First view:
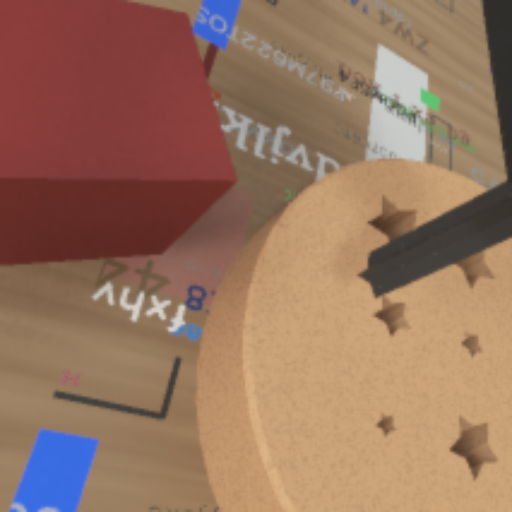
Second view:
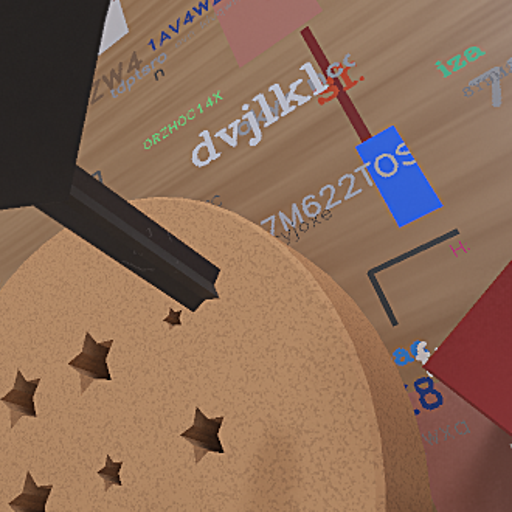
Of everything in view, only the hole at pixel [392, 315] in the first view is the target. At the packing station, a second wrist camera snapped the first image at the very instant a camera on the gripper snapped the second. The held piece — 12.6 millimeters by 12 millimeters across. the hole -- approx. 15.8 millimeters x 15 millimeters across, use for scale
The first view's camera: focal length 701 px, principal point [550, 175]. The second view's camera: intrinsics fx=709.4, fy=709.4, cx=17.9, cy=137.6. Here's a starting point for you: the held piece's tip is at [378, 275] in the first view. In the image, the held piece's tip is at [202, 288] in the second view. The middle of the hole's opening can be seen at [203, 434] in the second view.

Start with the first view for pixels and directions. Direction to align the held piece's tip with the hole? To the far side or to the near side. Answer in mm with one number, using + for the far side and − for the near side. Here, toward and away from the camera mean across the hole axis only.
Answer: 36

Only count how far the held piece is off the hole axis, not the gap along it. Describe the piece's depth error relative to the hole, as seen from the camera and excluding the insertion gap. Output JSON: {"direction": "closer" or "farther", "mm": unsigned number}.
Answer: {"direction": "closer", "mm": 36}

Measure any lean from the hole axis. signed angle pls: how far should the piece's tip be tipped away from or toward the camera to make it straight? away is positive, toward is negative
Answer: -6°

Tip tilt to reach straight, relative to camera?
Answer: 6° toward the camera.

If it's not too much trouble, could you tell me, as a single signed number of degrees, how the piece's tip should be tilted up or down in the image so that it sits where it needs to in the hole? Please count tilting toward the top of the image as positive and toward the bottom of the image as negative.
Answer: -6°

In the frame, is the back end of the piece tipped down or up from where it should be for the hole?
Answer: down
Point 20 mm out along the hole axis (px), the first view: [430, 291]
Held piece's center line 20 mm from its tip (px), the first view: [425, 252]
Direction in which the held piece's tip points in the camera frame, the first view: [-0.73, 0.37, 0.57]
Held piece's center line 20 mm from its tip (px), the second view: [149, 251]
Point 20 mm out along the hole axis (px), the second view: [161, 420]
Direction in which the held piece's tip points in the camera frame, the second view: [0.73, 0.52, 0.44]
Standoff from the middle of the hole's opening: 41 mm
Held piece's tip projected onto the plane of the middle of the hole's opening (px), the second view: [286, 332]
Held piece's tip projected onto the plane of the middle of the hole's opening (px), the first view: [295, 333]

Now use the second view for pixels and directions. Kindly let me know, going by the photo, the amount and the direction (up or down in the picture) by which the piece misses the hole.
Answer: Up, 35 mm

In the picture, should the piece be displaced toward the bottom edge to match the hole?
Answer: Yes
